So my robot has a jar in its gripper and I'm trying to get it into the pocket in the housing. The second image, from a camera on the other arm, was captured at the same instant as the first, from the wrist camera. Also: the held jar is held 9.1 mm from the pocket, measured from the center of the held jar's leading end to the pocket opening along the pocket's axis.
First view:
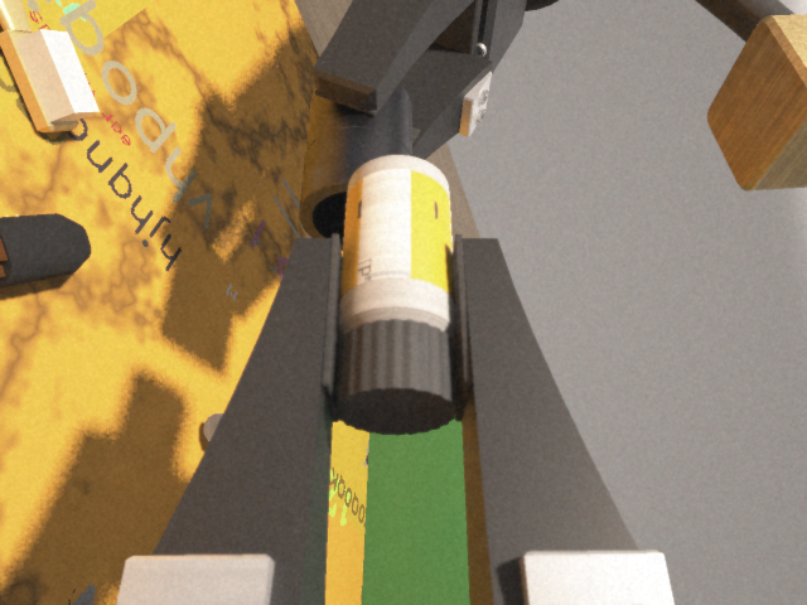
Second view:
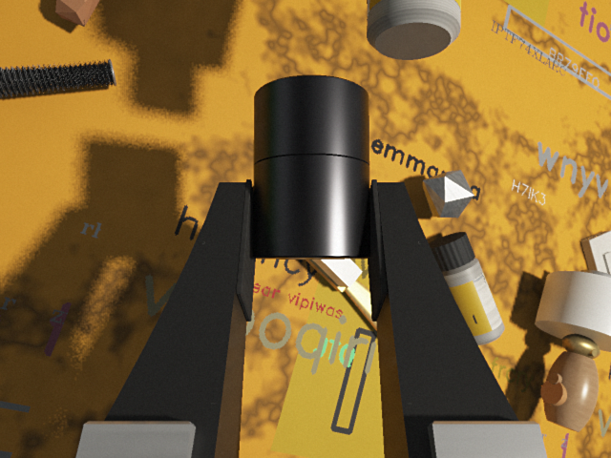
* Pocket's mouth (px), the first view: (356, 220)
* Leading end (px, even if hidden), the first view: (398, 186)
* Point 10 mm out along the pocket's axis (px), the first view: (355, 253)
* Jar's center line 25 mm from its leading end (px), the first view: (397, 283)
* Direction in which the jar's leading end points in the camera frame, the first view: [0.00, -0.84, 0.54]
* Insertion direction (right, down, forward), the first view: [-0.01, -0.86, 0.51]
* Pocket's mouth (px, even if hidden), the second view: (311, 98)
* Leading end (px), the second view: (412, 42)
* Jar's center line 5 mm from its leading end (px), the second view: (412, 22)
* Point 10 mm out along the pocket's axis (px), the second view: (311, 59)
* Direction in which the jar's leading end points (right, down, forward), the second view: [-0.04, 1.00, -0.09]
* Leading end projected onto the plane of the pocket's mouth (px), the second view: (412, 81)
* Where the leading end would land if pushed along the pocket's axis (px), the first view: (398, 154)
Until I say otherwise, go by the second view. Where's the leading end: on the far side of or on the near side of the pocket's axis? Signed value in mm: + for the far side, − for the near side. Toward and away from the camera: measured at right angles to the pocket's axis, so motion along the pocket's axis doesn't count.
-7.8
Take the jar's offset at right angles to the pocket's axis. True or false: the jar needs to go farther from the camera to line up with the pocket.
True
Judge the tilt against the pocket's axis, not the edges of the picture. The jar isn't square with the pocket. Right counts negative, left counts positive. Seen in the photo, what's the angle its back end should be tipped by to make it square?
2.3°
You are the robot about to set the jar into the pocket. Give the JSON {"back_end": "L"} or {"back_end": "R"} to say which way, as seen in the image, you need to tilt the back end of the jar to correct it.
{"back_end": "L"}
